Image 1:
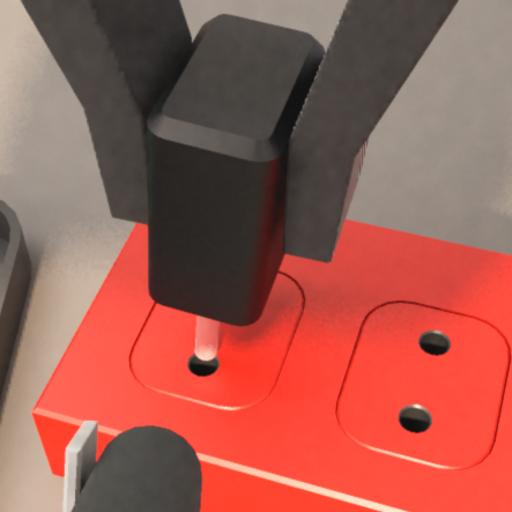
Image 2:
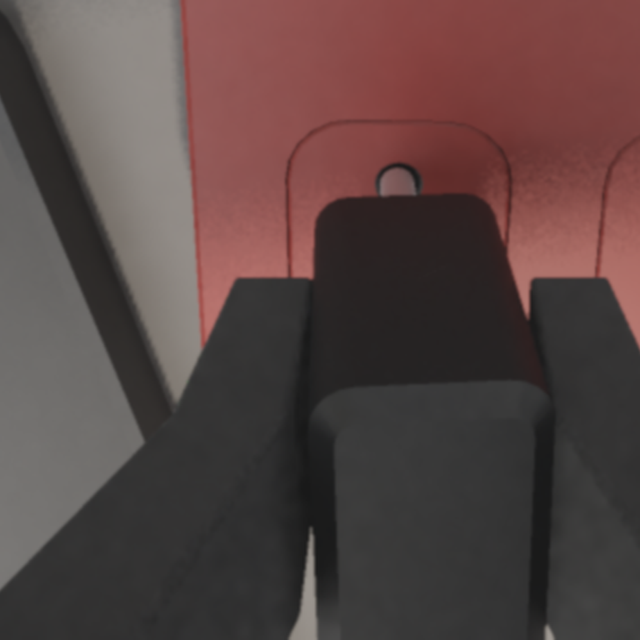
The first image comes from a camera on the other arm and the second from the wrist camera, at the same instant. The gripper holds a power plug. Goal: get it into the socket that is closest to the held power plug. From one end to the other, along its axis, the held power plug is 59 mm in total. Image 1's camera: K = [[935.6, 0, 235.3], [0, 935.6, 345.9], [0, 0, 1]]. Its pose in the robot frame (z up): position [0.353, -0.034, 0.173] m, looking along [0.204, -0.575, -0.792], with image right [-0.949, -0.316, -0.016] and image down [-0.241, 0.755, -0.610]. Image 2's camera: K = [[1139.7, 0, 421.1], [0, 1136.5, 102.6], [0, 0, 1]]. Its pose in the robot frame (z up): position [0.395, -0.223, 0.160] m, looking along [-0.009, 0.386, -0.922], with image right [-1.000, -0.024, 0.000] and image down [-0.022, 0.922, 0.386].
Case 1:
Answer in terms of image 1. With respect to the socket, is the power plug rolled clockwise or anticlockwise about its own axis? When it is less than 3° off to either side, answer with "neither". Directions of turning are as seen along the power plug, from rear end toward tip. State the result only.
neither
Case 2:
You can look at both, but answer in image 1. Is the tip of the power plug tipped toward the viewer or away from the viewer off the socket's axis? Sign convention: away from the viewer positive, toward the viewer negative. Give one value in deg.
-1
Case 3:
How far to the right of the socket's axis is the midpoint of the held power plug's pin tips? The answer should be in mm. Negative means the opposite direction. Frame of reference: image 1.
+0.4
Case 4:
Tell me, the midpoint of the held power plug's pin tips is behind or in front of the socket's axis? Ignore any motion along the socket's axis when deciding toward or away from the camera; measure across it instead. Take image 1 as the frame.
behind
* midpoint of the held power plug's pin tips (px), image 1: (220, 318)
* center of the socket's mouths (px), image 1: (219, 327)
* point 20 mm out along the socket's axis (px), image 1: (215, 260)
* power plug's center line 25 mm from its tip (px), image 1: (228, 229)
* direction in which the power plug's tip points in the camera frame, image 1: [-0.07, 0.62, 0.78]
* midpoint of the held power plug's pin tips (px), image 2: (397, 246)
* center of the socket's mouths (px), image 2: (397, 246)
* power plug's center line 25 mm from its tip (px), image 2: (409, 348)
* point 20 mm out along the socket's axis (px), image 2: (394, 329)
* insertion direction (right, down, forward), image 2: [0.00, -0.39, 0.92]
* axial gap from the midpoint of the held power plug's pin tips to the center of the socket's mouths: 1.8 mm
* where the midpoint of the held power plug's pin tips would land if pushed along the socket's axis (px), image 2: (397, 239)
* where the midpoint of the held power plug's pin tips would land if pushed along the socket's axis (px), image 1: (220, 323)
